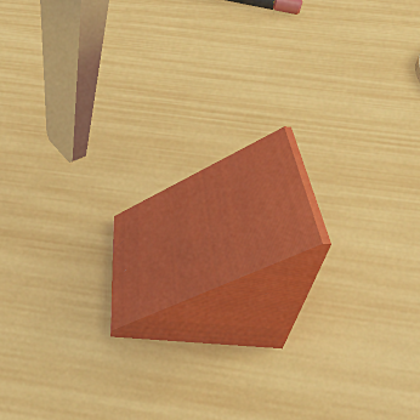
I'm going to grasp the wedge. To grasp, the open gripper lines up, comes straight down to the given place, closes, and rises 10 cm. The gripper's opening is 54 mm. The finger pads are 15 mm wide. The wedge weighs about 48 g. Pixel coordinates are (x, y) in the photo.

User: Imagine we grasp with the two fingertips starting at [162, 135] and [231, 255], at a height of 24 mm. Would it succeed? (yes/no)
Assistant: no
